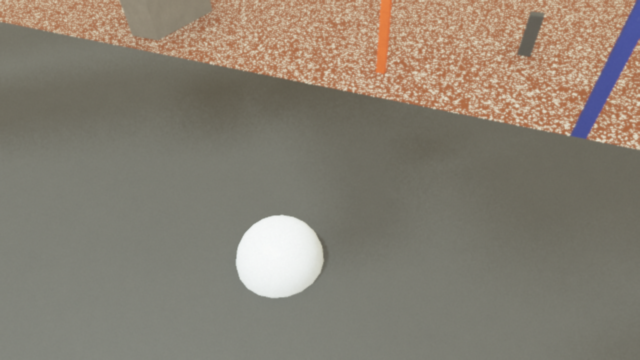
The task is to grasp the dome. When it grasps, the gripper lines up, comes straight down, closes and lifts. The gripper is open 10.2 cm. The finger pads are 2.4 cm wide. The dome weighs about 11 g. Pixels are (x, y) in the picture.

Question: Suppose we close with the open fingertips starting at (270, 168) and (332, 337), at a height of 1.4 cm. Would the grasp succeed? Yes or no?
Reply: No

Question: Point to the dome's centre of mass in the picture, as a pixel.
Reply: (278, 248)
